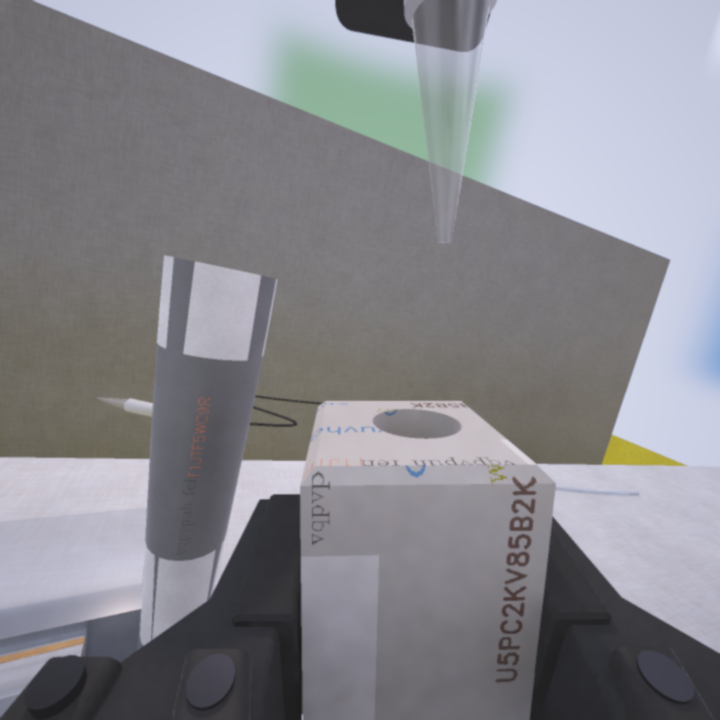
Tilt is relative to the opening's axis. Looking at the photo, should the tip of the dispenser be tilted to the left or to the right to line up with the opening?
To the left.

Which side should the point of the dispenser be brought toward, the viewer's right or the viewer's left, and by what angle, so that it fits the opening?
The viewer's left, 1.9°

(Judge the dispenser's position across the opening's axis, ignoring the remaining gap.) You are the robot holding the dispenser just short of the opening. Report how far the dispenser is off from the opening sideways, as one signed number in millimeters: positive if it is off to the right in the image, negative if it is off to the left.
+3.0 mm

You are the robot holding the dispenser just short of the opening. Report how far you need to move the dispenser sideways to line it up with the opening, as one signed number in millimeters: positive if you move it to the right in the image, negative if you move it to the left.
-3.0 mm

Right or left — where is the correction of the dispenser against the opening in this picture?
Left

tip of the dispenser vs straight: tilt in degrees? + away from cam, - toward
+4.8°

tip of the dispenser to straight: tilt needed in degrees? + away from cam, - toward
-4.8°

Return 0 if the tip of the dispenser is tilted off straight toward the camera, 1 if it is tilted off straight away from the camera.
1

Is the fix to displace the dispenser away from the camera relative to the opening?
Yes
